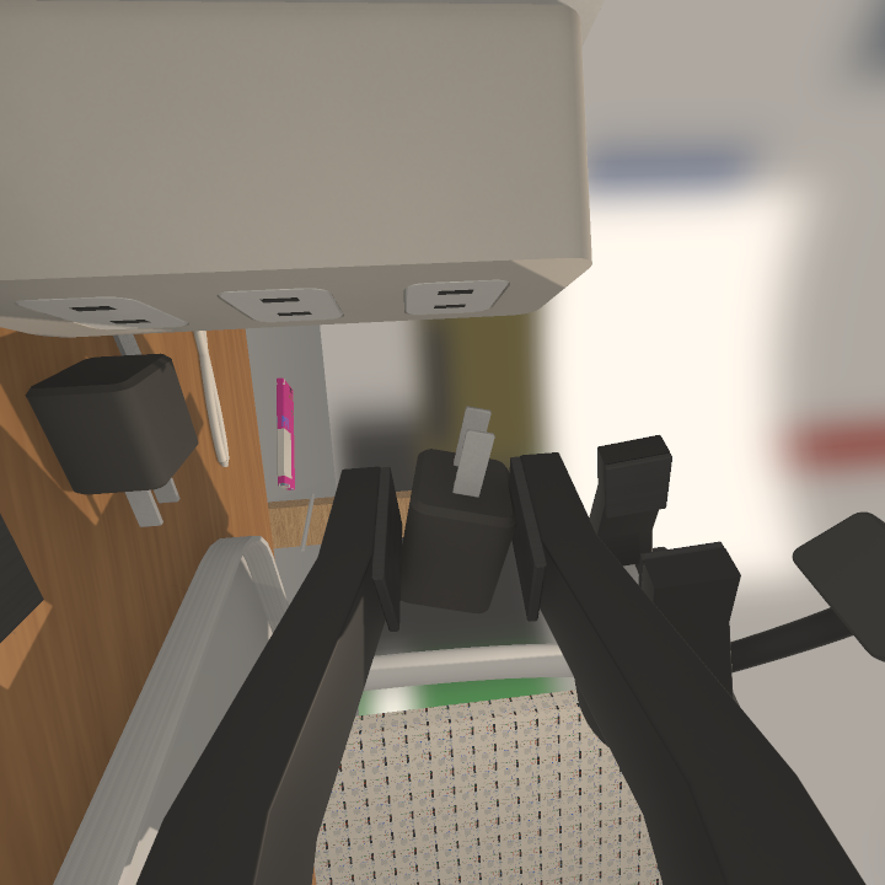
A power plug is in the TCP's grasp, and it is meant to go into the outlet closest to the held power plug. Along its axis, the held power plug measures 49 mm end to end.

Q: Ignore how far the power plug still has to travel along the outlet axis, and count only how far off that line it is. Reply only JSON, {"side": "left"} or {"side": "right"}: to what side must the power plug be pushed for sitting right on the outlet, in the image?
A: {"side": "left"}

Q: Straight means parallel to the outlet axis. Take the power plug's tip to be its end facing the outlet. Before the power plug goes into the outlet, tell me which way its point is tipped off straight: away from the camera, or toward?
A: Toward

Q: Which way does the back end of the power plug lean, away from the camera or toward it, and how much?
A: Away from the camera, 25 degrees.

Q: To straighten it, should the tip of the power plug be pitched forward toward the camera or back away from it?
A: The tip should be pitched back away from the camera.

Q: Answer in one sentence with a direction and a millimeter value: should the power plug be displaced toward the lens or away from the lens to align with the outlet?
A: It should be displaced 3.3 mm away from the lens.

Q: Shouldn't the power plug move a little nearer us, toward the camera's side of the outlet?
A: No

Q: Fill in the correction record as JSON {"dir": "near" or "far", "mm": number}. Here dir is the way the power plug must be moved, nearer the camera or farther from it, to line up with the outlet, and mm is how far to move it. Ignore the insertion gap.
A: {"dir": "far", "mm": 3.3}

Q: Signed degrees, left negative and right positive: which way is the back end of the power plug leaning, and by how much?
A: -15°

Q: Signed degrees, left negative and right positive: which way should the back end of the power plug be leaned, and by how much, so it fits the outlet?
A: +15°

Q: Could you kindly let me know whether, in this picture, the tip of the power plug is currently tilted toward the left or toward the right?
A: The tip is tilted toward the right.
